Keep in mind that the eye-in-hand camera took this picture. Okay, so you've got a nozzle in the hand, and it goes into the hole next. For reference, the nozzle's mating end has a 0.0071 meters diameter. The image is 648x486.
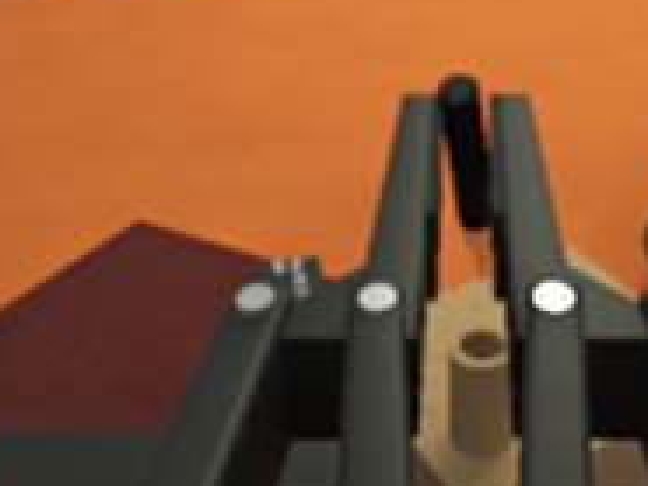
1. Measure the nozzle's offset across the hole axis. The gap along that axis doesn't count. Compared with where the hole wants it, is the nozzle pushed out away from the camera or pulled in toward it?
Pulled in

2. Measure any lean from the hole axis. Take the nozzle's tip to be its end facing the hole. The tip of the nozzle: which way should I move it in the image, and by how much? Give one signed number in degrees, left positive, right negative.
5.1°

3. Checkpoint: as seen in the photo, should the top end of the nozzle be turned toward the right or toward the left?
right

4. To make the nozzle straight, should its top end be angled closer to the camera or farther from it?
It should be angled farther from the camera.
